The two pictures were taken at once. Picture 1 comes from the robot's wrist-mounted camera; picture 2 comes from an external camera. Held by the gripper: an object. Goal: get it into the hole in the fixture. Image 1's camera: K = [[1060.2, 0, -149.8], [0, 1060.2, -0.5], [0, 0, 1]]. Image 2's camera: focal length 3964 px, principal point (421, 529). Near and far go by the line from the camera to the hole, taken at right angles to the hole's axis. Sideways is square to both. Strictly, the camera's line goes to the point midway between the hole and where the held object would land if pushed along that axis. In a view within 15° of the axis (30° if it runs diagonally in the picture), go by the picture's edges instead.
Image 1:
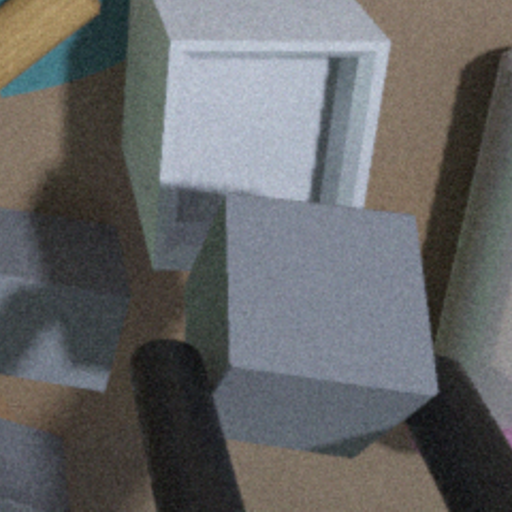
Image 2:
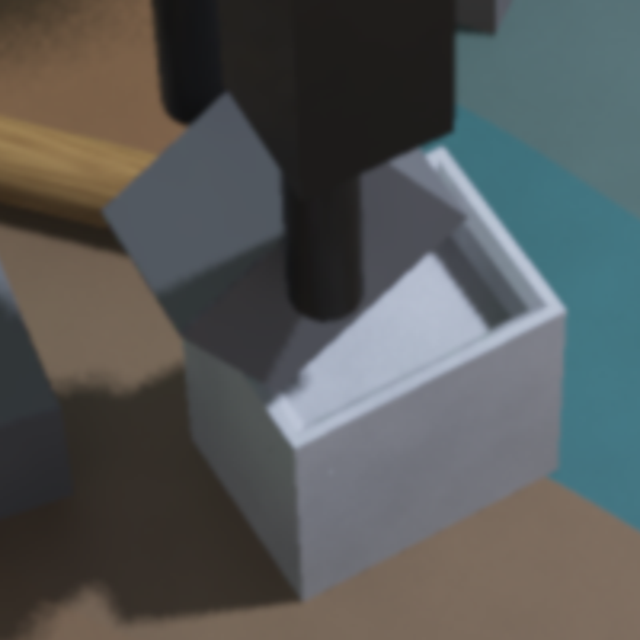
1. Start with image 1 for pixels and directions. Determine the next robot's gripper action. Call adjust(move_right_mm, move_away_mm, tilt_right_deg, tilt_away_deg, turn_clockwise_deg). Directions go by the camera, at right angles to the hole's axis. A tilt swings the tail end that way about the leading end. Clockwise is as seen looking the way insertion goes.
adjust(2.7, -5.6, 19, -27, -2)

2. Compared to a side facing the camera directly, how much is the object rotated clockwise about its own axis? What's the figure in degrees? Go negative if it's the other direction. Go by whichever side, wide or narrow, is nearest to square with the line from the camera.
14
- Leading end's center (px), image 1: (288, 251)
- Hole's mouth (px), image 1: (264, 162)
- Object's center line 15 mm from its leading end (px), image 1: (293, 341)
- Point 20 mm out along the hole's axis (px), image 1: (296, 227)
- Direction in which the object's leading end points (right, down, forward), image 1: [0.18, -0.81, 0.56]
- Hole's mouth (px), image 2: (370, 294)
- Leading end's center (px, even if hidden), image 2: (332, 245)
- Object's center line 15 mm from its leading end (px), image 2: (277, 210)
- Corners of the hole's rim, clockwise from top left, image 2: (211, 284), (434, 174), (530, 303), (304, 418)
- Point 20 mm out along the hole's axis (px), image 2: (368, 217)
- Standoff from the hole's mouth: 18 mm
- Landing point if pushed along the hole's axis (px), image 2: (335, 311)
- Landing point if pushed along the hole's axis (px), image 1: (261, 192)
